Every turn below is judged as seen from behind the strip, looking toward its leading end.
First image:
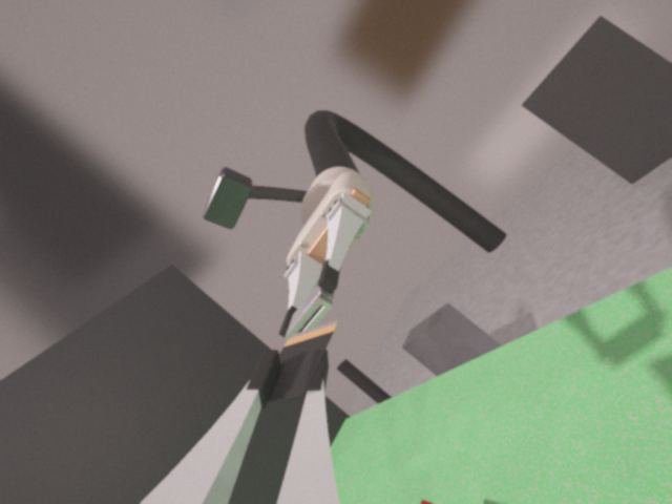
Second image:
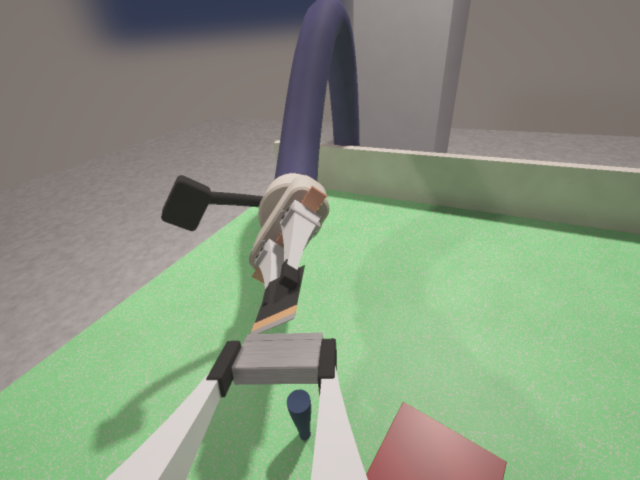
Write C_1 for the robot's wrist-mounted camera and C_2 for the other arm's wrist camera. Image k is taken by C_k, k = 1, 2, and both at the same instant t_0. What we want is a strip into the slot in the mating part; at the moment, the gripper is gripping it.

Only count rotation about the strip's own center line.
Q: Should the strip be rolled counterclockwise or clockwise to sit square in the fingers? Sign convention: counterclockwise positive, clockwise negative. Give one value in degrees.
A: -24
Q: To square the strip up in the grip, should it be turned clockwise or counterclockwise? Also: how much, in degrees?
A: Clockwise, 24 degrees
